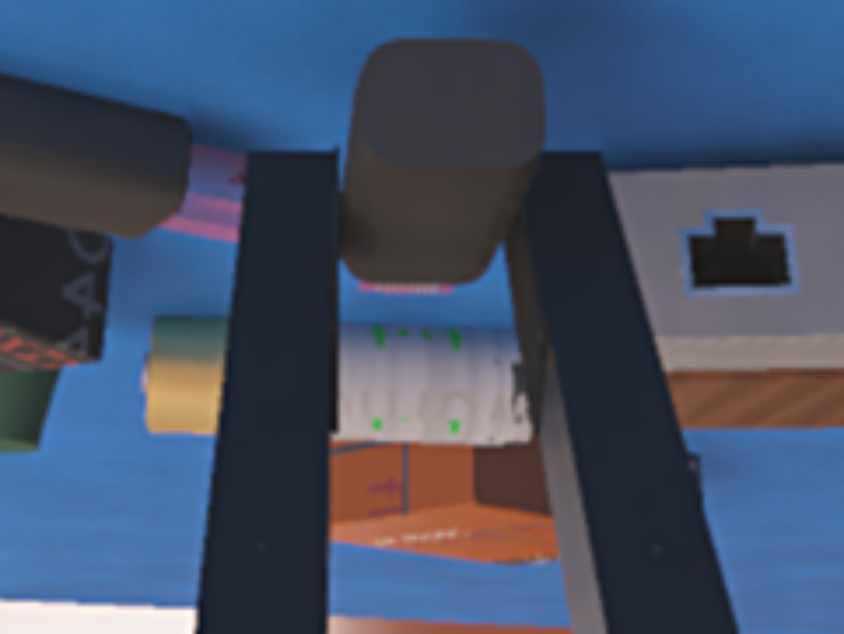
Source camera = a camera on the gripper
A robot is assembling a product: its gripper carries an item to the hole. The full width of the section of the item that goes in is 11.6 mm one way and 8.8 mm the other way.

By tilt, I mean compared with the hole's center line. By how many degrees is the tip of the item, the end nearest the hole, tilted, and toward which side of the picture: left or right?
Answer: 11.7° to the left
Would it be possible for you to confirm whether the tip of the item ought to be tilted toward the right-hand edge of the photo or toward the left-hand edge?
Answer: It ought to be tilted toward the right-hand edge.
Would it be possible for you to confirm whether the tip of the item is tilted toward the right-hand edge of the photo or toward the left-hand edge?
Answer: It is tilted toward the left-hand edge.
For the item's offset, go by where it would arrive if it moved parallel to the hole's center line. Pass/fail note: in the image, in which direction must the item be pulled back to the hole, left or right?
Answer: Right
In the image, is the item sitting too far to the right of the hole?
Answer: No
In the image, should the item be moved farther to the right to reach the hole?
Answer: Yes
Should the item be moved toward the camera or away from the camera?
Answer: away from the camera
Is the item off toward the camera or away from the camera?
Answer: toward the camera
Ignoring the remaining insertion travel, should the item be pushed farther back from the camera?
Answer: Yes.
